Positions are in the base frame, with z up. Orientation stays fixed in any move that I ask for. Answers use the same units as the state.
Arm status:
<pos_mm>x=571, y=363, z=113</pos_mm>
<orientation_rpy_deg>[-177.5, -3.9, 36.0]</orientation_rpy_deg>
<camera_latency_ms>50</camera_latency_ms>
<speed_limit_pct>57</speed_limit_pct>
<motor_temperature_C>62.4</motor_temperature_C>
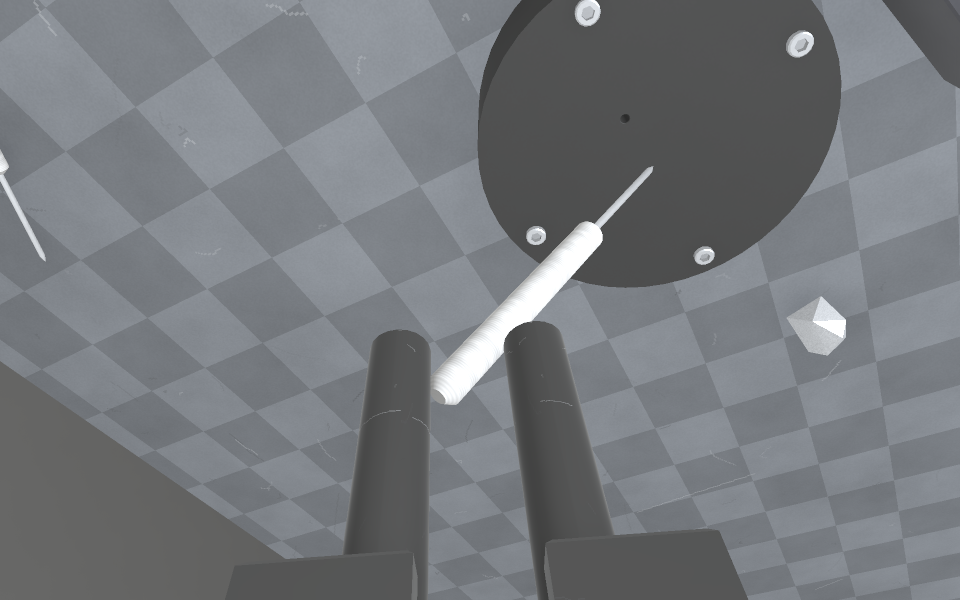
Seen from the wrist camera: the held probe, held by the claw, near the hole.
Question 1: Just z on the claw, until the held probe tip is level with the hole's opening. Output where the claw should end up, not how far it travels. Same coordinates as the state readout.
x=571, y=363, z=103
